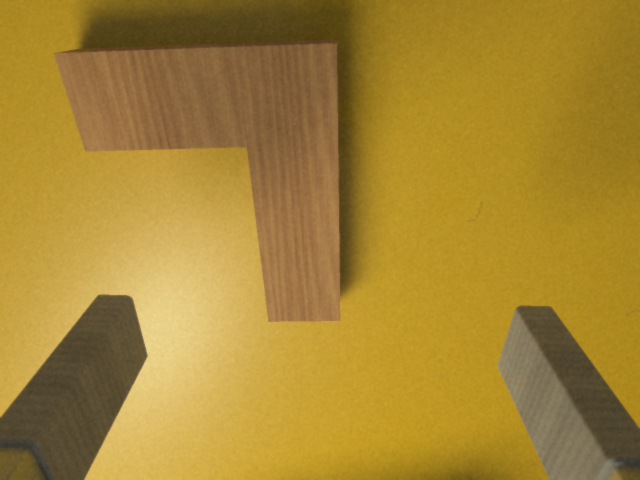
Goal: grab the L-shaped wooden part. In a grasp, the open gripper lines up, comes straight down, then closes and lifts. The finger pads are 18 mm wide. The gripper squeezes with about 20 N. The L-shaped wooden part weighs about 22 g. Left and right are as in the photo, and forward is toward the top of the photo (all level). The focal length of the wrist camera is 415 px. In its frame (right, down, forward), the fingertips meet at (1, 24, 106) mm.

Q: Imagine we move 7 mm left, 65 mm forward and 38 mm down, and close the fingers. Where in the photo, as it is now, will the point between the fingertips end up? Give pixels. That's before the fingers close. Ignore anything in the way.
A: (298, 38)

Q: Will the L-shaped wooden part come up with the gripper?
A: No

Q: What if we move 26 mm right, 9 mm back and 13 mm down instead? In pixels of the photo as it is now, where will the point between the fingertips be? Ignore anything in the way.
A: (412, 327)

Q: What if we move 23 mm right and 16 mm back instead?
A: (404, 378)

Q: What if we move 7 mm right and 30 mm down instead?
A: (347, 268)

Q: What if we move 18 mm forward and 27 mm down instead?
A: (324, 221)
